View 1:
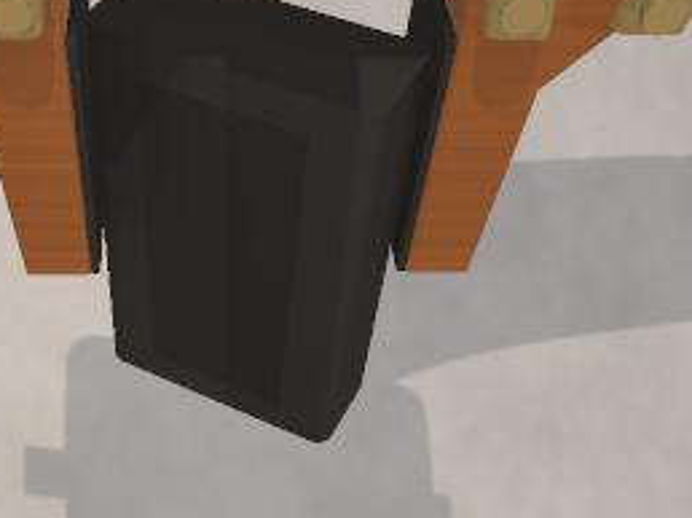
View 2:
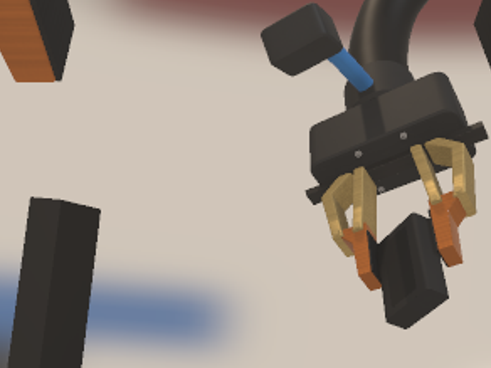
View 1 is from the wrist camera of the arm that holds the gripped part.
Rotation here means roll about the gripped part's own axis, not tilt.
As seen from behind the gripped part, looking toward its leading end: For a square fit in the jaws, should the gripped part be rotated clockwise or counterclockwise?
Counterclockwise
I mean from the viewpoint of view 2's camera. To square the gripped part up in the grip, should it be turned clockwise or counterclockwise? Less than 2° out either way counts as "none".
Clockwise
